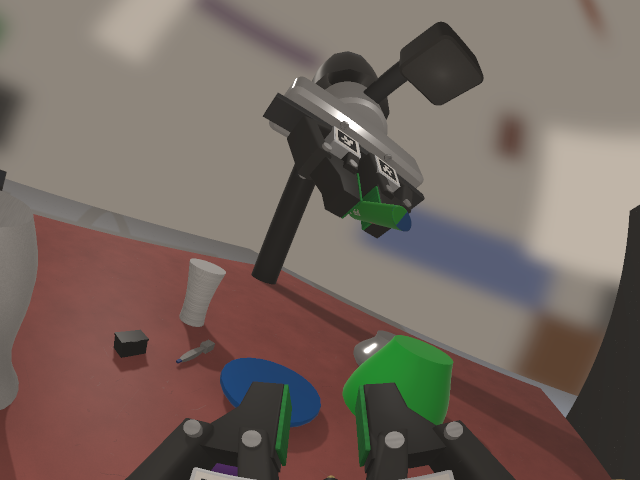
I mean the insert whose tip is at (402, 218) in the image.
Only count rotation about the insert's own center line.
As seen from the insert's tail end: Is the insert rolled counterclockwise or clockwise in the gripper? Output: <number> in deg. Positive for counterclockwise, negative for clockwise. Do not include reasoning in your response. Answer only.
18
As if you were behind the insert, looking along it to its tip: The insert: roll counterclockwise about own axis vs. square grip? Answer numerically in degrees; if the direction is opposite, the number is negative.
18
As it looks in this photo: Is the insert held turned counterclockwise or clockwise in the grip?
Clockwise
